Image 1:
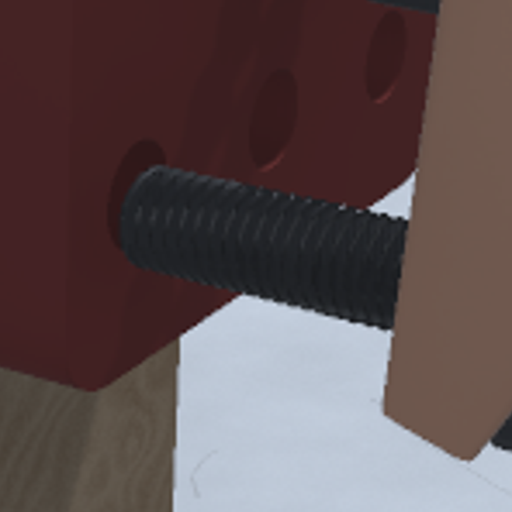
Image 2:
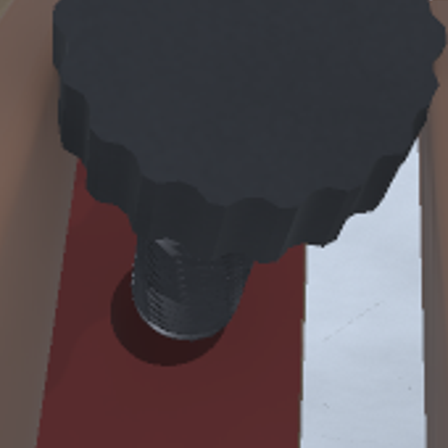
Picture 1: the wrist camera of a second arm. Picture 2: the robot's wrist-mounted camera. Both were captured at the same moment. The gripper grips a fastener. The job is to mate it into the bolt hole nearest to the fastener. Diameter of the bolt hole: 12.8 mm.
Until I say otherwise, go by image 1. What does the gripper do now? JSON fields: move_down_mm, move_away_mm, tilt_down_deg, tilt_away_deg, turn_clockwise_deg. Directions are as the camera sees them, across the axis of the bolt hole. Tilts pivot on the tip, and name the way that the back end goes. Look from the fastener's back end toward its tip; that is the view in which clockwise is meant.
{"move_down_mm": -2.0, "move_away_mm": 1.1, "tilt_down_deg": 0, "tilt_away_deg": 9, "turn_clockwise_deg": 0}
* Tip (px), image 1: (150, 216)
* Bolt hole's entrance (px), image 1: (138, 195)
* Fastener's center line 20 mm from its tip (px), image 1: (300, 252)
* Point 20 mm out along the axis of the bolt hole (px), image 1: (299, 233)
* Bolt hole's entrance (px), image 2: (169, 309)
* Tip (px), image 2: (186, 288)
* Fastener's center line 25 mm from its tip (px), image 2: (208, 200)
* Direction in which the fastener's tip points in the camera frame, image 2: [-0.15, 0.44, 0.88]
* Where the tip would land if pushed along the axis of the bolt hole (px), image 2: (187, 298)
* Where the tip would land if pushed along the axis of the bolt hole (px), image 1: (129, 211)
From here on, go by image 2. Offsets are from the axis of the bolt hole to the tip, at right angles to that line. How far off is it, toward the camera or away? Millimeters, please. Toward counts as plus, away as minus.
-1.0 mm
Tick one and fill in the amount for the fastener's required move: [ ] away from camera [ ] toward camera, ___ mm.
Toward camera, 1.0 mm
